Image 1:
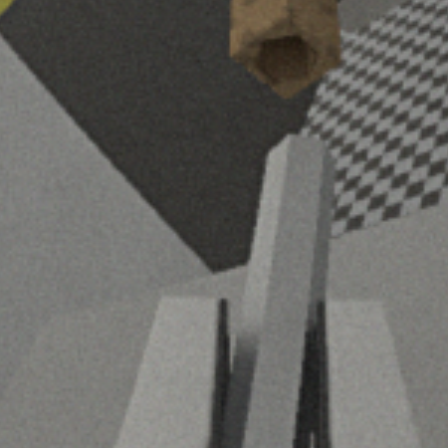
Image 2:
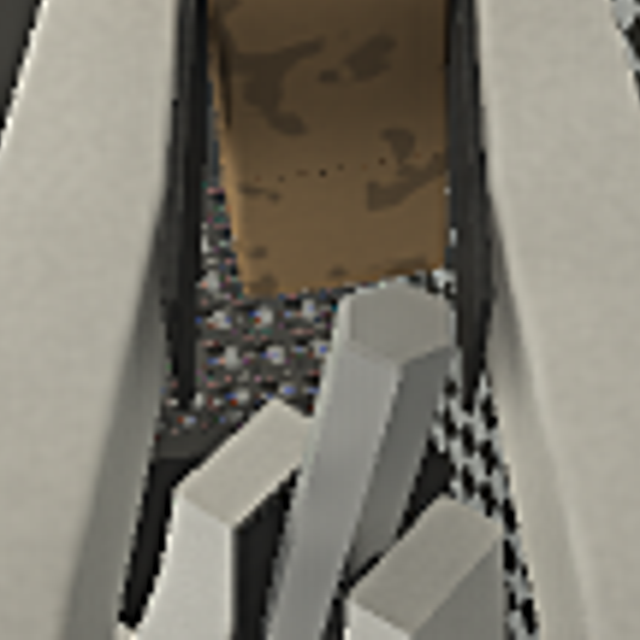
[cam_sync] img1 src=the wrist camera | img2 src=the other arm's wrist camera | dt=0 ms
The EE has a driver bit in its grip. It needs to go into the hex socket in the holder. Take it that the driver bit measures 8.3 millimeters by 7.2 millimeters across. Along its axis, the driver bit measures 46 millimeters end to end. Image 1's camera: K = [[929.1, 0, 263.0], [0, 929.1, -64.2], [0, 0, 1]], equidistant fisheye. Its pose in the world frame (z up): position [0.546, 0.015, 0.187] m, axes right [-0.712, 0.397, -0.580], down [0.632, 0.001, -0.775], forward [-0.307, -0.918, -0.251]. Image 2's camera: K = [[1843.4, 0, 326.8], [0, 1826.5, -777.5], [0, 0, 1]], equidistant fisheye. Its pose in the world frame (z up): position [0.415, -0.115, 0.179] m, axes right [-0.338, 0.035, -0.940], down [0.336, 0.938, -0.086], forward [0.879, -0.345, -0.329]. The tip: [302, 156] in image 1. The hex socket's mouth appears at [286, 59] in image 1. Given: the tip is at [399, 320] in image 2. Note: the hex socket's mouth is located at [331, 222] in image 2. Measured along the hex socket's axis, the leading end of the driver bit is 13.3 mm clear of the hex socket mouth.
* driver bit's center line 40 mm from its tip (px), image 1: [266, 437]
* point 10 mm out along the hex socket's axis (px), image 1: [287, 113]
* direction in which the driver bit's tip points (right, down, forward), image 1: [0.11, -0.45, 0.88]
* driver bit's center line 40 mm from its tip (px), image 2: [318, 600]
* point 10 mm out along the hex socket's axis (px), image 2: [335, 318]
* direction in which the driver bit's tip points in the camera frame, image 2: [0.13, -0.94, -0.32]
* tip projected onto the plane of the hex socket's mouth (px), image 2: [398, 194]
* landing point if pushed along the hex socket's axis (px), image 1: [299, 82]
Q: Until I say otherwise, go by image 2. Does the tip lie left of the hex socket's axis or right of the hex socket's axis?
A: right
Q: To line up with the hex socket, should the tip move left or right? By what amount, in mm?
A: left, 4 mm
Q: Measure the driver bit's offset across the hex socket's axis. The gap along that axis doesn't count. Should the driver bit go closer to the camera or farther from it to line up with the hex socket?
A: Closer
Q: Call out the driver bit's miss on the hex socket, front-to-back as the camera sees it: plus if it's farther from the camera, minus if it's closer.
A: +2 mm
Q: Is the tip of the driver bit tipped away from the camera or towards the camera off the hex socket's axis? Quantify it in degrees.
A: away, 1.4°
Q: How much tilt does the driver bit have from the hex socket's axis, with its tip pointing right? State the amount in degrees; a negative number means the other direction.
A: +9.1
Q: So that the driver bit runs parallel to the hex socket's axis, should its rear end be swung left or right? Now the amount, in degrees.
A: right, 9.1°
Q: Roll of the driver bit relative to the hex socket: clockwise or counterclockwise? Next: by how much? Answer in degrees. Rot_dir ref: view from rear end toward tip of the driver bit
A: clockwise, 20.8°
